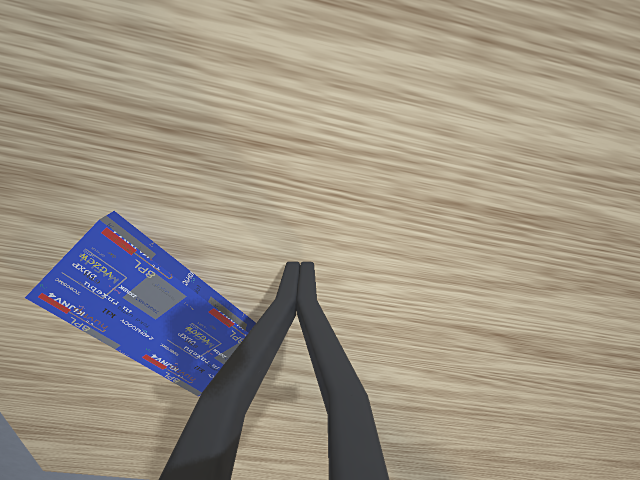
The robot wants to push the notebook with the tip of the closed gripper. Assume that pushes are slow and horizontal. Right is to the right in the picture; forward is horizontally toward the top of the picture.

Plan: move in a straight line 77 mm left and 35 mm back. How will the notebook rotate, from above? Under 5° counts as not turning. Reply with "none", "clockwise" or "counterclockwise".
none

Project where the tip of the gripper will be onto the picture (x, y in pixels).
(181, 315)

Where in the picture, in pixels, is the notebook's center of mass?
(164, 321)
